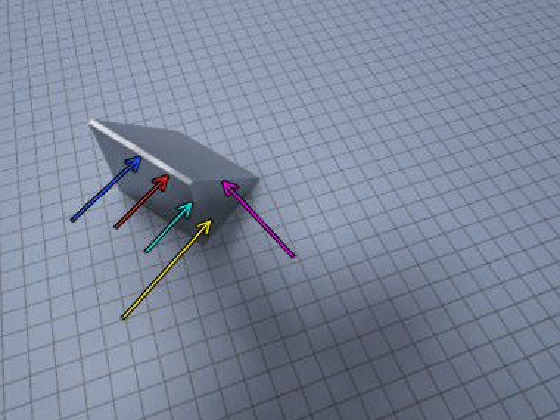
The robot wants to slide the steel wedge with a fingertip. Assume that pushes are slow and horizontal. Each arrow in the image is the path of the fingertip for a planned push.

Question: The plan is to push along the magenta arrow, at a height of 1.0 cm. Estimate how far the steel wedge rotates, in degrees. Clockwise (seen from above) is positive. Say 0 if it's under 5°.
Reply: -12
